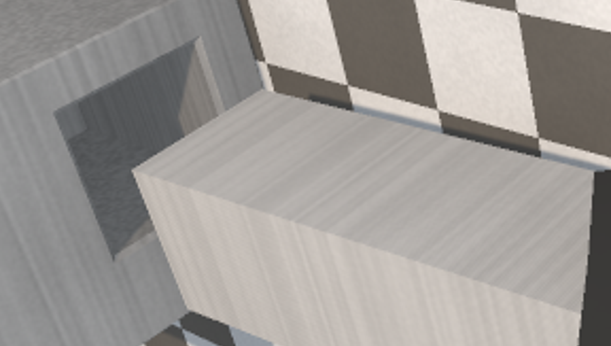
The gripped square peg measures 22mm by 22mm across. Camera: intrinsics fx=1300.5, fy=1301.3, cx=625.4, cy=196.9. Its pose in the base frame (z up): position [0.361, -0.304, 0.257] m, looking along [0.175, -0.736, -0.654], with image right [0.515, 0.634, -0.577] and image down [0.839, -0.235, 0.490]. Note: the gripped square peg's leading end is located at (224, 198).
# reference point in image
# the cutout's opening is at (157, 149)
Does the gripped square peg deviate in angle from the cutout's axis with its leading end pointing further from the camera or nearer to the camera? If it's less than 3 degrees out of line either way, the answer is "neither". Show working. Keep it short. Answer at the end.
Leading end at (224, 198)
50 mm back along its center line: (512, 290)
If it were straight, that would be at (505, 293)
The difference has a component of 5.9 px further from the camera
At about 5.3 px/mm, that's 5.9 / 5.3 = 1.1 mm
Its rear end leans asin(1.1 / 50) = 1° that way, so its leading end points nearer to the camera
So: neither
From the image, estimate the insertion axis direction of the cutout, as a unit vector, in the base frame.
[-0.50, -0.87, 0.00]
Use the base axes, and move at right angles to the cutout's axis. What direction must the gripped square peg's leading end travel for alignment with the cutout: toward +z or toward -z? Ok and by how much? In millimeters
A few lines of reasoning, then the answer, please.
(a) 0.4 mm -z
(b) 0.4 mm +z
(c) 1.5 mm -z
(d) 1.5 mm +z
Move toward the bottom of the picture ≈ -3.5 mm, along [0.62, -0.36, 0.70]
Move further from the camera ≈ -1.4 mm, along [0.61, -0.35, -0.71]
z: -3.5 × 0.7 + -1.4 × -0.71 = -1.5 mm
So: c
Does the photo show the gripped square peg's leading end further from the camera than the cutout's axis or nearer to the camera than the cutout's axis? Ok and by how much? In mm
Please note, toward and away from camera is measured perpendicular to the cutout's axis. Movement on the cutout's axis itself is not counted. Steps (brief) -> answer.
Leading end at (224, 198), cutout at (157, 149)
Gap along the axis ≈ 15.0 mm
Pushed straight in, it lands at (157, 175)
Its miss has a component of 8.4 px further from the camera
Scale that way ≈ 5.99 px/mm
Offset = 8.4 / 5.99 = 1.4 mm
So: 1.4 mm further
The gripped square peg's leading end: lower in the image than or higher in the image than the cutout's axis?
lower
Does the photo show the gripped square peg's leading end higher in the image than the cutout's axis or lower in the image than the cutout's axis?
lower
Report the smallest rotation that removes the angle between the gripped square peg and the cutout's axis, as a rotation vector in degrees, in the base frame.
[1, -1, 0]
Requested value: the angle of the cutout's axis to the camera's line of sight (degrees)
37
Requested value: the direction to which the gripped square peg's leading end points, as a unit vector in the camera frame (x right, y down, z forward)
[-0.82, -0.21, 0.53]
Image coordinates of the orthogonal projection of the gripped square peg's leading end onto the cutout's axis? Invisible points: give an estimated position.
(225, 170)
